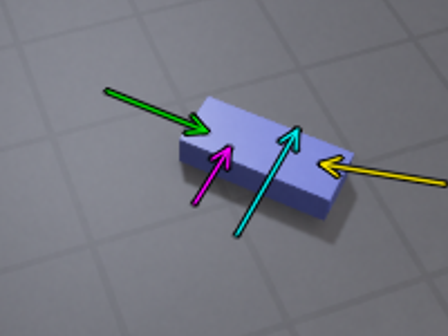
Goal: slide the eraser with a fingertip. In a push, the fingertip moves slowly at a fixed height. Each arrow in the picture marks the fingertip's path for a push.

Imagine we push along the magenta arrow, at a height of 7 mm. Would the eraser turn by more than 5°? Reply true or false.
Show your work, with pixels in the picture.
The push goes from [194, 203] to [229, 148].
In the picture, it goes mostly up.
The center of mass is at [265, 157].
The push's line passes left of the center of mass.
Pushing up, left of the center of mass, turns it clockwise.
Answer: true
